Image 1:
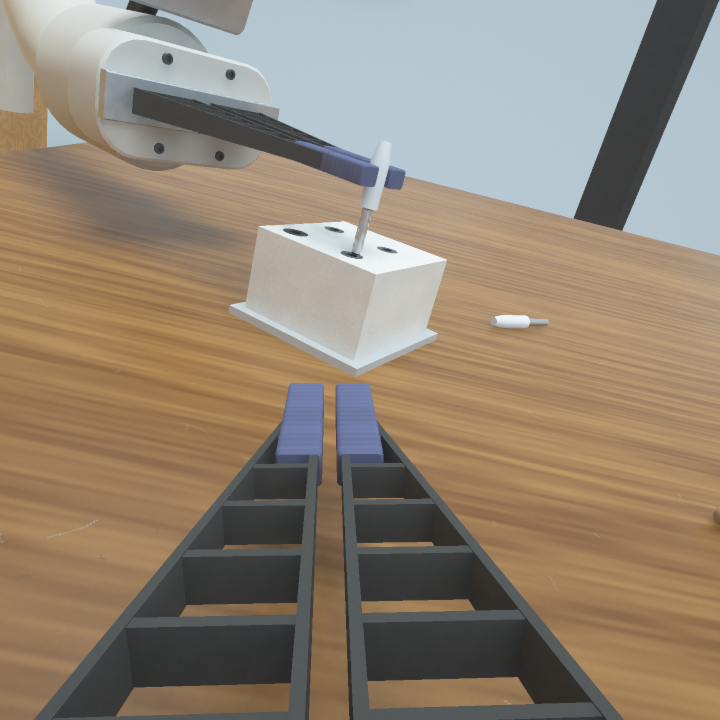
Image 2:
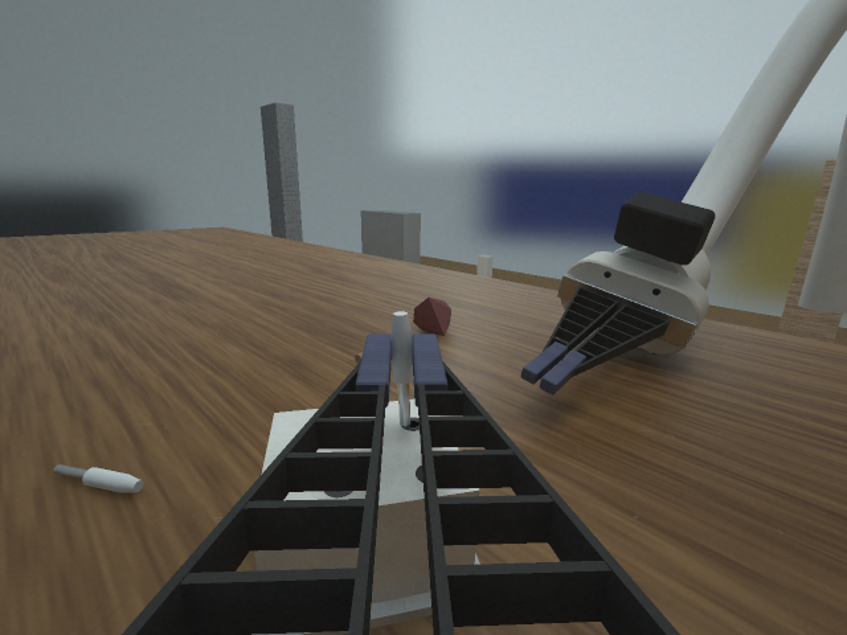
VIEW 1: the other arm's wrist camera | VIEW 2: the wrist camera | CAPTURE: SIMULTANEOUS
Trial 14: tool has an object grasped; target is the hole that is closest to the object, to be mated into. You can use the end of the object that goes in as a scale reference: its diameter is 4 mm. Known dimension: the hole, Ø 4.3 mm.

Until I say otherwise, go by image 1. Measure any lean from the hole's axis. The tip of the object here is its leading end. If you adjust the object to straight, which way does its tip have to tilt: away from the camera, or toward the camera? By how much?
Away from the camera, 1.9 degrees
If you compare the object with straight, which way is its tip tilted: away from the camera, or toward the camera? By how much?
Toward the camera, 1.9 degrees
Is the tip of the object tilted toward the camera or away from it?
toward
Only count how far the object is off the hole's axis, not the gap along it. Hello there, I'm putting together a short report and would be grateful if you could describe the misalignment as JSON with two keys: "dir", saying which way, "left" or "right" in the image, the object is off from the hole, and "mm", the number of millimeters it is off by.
{"dir": "right", "mm": 1.4}
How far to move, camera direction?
2.7 mm toward the camera.
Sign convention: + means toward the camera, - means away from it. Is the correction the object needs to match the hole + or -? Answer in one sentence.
The correction is +.
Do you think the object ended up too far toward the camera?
No
